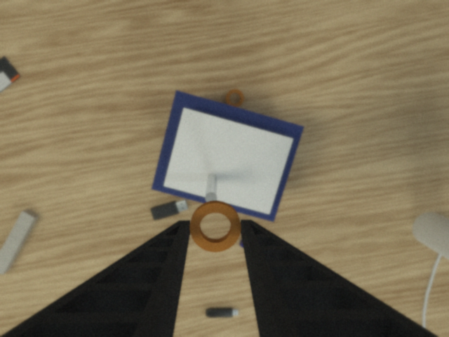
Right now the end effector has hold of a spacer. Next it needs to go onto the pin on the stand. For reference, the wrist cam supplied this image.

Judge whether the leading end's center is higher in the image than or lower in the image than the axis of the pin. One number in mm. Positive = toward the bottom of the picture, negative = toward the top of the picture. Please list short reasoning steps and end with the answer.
Leading end at (215,224), pin at (211,197)
Gap along the axis ≈ 49.8 mm
Pushed straight on, it lands at (215,195)
Its miss has a component of 2.8 px toward the top of the picture
Scale that way ≈ 1.69 px/mm
Offset = 2.8 / 1.69 = 1.7 mm
=> -1.7
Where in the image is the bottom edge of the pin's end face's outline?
(211,203)
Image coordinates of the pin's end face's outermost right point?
(217,197)
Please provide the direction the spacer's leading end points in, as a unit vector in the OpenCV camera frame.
[-0.01, -0.16, 0.99]
